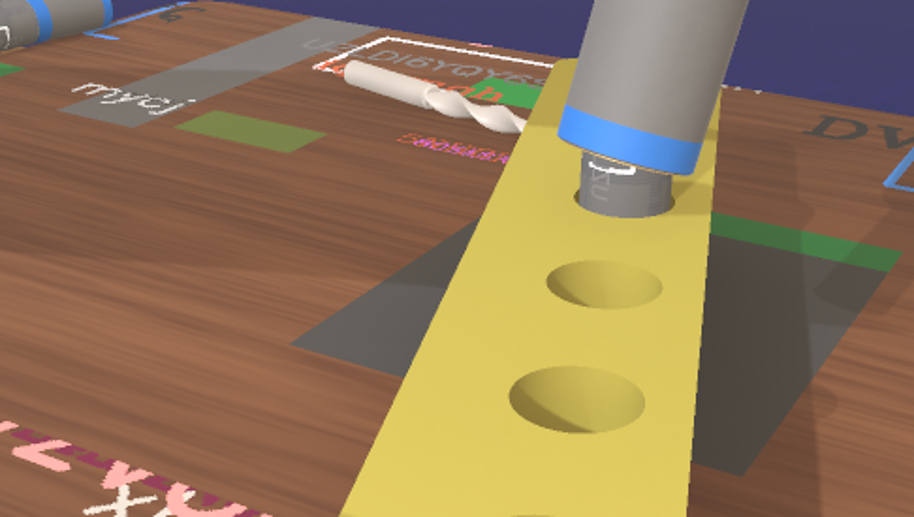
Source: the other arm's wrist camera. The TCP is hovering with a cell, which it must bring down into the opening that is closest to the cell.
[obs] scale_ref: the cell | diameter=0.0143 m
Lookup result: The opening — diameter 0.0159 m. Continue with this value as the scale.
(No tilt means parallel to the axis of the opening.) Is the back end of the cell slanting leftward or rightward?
It slants rightward.
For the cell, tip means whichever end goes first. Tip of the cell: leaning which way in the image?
Left
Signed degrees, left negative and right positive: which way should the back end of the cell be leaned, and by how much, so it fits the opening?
-13°
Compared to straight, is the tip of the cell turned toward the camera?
Yes
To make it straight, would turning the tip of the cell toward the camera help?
No
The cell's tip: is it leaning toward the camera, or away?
toward
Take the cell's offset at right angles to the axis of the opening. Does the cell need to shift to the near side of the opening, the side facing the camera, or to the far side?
far
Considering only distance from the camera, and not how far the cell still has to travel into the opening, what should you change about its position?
Move it farther from the camera
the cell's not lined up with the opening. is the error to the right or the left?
to the right
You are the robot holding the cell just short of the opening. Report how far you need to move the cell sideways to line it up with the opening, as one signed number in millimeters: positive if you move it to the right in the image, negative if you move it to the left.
-3.1 mm
